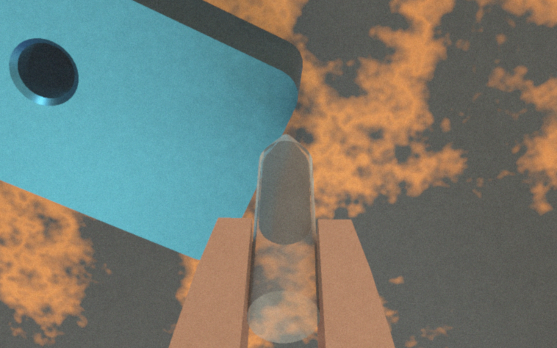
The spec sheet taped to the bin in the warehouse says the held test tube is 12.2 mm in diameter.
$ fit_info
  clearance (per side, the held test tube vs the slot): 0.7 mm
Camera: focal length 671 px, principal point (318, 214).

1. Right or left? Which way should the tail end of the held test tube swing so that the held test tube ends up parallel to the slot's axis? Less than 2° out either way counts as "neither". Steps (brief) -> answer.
Leading end at (286, 140)
50 mm back along its center line: (284, 280)
If it were straight, that would be at (268, 247)
The difference has a component of 14.2 px right
At about 5.7 px/mm, that's 14.2 / 5.7 = 2.5 mm
Its tail end leans asin(2.5 / 50) = 3° that way, so its leading end points left
Answer: left

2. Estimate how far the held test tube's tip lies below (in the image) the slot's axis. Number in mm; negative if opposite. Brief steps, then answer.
Leading end at (286, 140), slot at (43, 72)
Gap along the axis ≈ 6.7 mm
Pushed straight in, it lands at (287, 129)
Its miss has a component of 56.0 px toward the bottom of the picture
Scale that way ≈ 3.98 px/mm
Offset = 56.0 / 3.98 = 14.1 mm
Answer: 14.1

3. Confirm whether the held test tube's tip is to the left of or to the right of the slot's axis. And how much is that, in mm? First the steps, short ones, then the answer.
Leading end at (286, 140), slot at (43, 72)
Gap along the axis ≈ 6.7 mm
Pushed straight in, it lands at (287, 129)
Its miss has a component of 237.8 px right
Scale that way ≈ 4.1 px/mm
Offset = 237.8 / 4.1 = 58.0 mm
Answer: right, 58.0 mm

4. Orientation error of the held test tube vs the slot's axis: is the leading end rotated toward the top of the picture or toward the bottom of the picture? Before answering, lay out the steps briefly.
Leading end at (286, 140)
50 mm back along its center line: (284, 280)
If it were straight, that would be at (268, 247)
The difference has a component of 34.7 px toward the bottom of the picture
At about 4.85 px/mm, that's 34.7 / 4.85 = 7.2 mm
Its tail end leans asin(7.2 / 50) = 8° that way, so its leading end points toward the top of the picture
Answer: up

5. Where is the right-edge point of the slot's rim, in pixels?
(72, 73)

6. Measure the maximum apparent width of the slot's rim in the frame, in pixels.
62 px

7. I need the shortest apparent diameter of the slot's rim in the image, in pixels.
51 px

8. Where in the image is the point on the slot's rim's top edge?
(38, 44)

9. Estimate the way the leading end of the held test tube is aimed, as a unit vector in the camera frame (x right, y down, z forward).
[-0.03, -0.59, 0.81]

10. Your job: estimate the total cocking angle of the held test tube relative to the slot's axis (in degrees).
9°
